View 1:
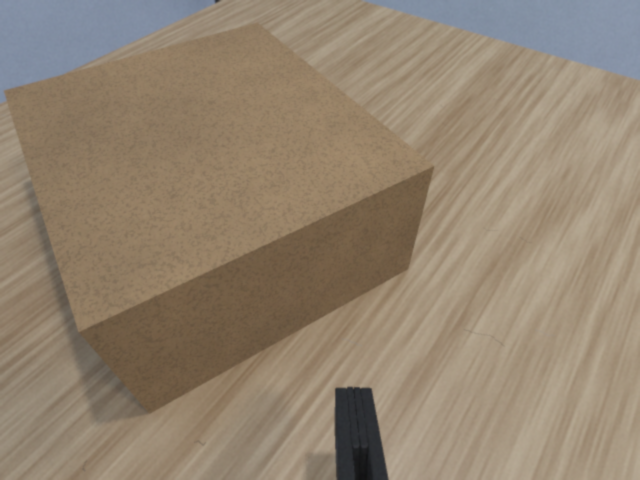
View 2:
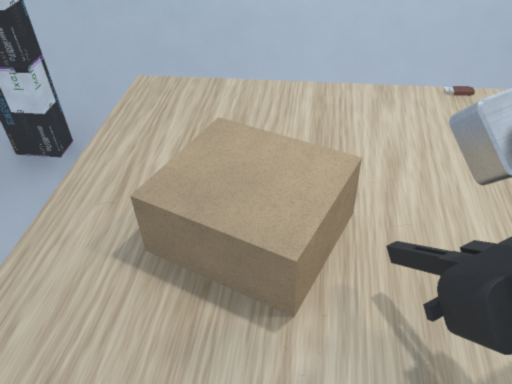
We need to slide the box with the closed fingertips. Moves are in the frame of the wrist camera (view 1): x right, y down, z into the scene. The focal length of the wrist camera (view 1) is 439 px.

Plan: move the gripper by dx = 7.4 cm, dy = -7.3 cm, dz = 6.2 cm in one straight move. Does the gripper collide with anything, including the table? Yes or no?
No

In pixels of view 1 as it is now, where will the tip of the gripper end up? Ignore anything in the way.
[500, 201]

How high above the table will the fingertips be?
5.2 cm

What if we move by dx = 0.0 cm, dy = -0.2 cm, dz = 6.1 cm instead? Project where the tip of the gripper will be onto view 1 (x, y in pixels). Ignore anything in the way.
[343, 352]

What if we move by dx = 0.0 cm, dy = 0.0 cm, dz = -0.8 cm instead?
[353, 417]

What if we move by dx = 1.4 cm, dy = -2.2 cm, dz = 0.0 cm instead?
[395, 341]

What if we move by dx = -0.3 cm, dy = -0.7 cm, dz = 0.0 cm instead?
[342, 385]
